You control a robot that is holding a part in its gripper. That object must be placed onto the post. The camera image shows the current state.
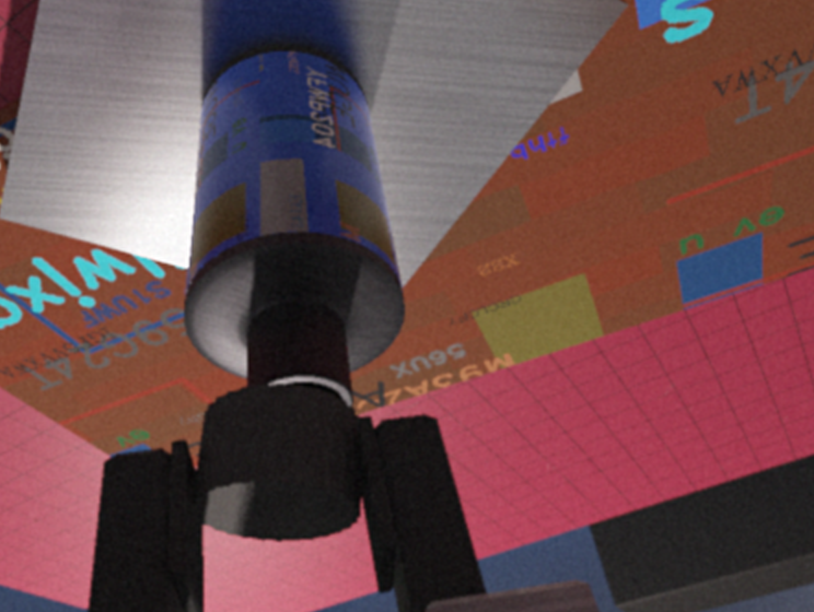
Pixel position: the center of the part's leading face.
x=282, y=422
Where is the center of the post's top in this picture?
x=300, y=406
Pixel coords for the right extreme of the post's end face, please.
x=351, y=403
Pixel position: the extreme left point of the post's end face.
x=248, y=409
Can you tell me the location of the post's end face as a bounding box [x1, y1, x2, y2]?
[248, 376, 351, 433]
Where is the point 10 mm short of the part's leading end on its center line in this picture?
x=278, y=478
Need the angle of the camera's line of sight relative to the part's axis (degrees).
63 degrees
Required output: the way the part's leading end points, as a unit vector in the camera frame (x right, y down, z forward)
[0.01, -0.79, 0.61]
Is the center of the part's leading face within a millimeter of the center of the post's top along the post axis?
no
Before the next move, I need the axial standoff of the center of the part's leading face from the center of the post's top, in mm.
10.4 mm
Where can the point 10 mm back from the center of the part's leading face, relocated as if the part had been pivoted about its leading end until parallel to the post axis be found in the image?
x=284, y=476
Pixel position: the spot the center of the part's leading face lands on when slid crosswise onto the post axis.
x=302, y=454
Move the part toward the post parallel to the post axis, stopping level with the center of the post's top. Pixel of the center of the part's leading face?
x=280, y=372
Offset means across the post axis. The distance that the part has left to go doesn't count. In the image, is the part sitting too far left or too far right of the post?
Left
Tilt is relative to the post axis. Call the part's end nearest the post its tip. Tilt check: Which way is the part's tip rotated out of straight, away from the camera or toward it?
The tip is rotated 5° toward the camera.
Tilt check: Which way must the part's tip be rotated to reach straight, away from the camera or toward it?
The tip must be rotated 5° away from the camera.
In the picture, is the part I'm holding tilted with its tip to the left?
No
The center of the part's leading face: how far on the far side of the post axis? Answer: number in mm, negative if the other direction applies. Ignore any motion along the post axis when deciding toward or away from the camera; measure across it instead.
-11.7
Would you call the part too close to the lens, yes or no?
Yes
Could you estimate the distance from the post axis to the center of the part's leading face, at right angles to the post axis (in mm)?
12.1 mm
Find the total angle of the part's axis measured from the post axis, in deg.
7 degrees
